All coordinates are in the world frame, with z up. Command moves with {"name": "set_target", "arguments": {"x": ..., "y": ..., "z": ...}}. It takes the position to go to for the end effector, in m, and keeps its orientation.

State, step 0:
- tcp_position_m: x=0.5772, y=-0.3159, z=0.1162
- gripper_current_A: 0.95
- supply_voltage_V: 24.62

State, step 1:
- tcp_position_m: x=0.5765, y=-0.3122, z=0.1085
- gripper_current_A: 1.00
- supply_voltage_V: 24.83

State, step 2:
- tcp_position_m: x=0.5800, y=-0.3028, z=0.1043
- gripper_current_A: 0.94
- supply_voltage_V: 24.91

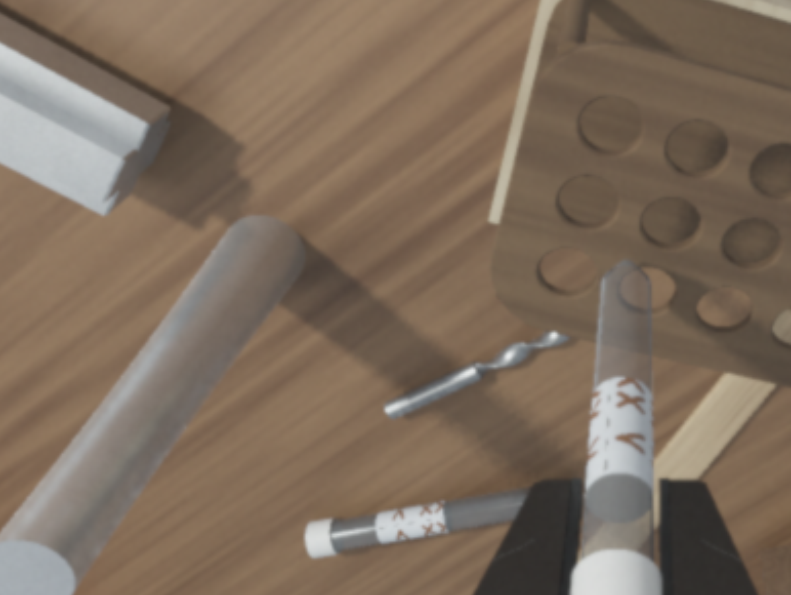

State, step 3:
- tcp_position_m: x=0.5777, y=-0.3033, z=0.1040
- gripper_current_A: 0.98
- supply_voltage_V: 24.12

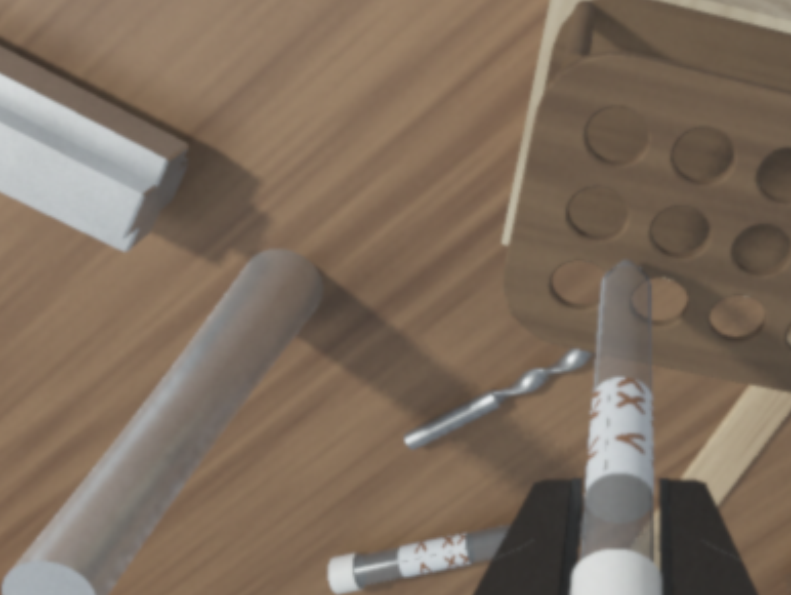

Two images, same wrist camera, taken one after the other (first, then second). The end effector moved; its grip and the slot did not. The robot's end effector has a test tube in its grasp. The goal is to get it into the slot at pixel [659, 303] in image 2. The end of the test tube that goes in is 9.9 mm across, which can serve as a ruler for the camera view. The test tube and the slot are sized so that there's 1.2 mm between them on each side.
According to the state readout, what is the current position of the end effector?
x=0.5777, y=-0.3033, z=0.1040
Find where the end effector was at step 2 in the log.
x=0.5800, y=-0.3028, z=0.1043
